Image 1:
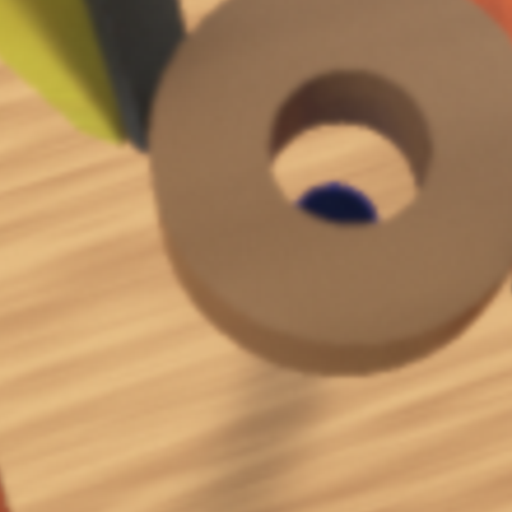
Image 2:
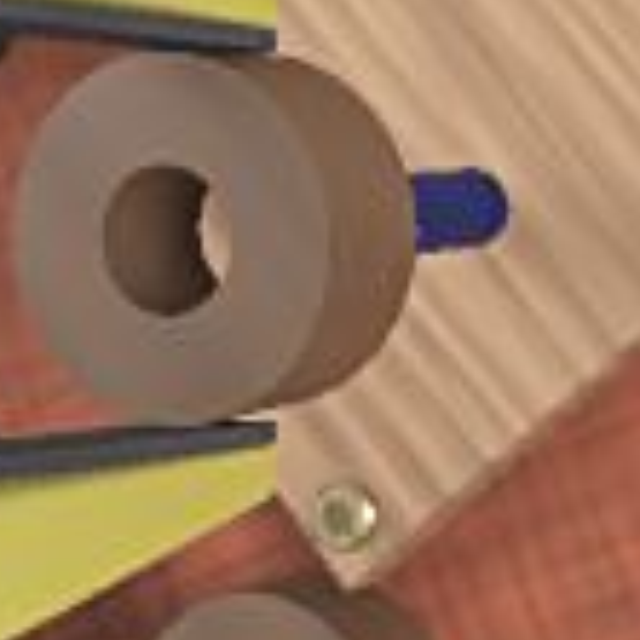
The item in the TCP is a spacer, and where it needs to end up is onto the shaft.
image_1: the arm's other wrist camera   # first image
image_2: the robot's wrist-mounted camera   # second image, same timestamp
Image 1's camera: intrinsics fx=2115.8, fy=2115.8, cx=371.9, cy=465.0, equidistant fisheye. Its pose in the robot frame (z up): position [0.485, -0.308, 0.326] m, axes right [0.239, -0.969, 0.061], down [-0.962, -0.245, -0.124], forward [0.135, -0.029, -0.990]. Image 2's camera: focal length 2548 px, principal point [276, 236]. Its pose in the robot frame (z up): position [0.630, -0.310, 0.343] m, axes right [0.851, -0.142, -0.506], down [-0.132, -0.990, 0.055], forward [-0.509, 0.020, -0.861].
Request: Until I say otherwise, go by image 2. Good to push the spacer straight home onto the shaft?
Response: Yes. It's lined up and straight, so push it straight on.
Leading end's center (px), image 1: [341, 196]
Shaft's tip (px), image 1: [334, 225]
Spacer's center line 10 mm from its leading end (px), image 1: [347, 161]
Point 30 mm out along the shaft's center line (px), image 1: [354, 118]
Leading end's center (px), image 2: [261, 230]
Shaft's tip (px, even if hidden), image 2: [296, 226]
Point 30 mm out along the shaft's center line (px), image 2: [87, 247]
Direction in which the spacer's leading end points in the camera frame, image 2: [0.51, -0.06, 0.86]
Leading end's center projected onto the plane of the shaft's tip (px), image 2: [303, 225]
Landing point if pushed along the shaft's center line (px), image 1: [337, 217]
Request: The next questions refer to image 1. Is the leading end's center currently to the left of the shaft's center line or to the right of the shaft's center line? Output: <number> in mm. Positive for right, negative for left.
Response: 0.2
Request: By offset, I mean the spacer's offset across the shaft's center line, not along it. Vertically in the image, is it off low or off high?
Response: High
